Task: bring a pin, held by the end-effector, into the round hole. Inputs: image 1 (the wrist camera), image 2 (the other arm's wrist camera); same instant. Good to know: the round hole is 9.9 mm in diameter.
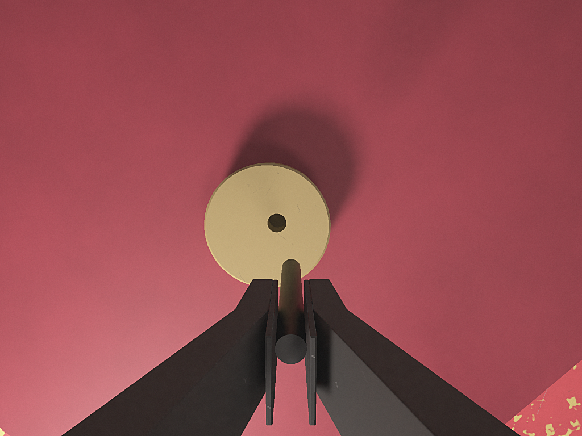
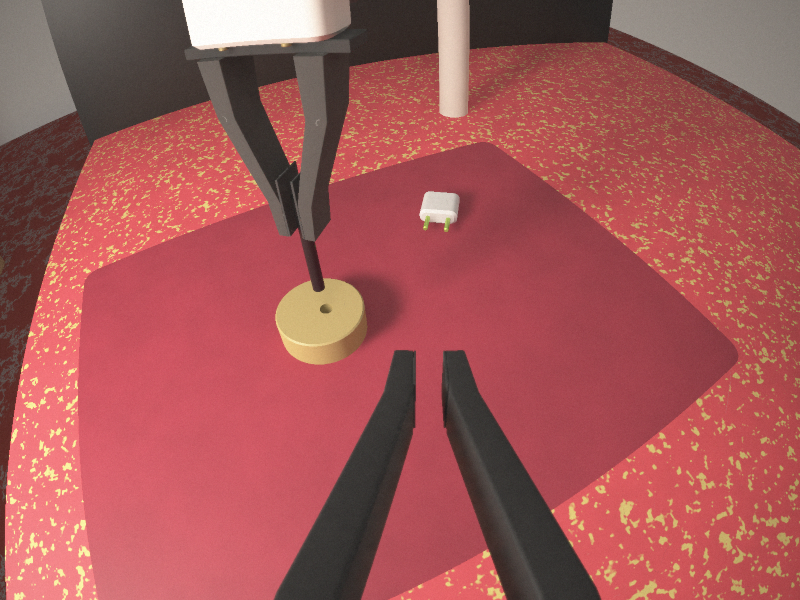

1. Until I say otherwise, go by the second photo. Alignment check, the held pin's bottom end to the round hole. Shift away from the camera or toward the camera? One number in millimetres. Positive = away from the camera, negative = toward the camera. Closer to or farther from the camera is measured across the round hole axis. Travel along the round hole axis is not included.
15.3
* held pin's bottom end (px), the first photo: (291, 268)
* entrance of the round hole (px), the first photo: (276, 223)
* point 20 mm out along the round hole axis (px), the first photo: (275, 230)
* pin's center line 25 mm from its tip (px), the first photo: (291, 287)
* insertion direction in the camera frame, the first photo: [0.00, -0.15, 0.99]
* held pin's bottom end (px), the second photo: (318, 287)
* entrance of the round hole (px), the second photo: (326, 308)
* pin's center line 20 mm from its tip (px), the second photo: (313, 264)
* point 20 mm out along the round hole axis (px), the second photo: (321, 289)
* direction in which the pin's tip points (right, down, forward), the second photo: [0.04, 0.70, 0.71]
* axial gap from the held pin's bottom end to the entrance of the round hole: 36.8 mm
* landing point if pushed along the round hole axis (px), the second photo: (327, 324)
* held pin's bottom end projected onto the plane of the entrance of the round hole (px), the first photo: (291, 248)
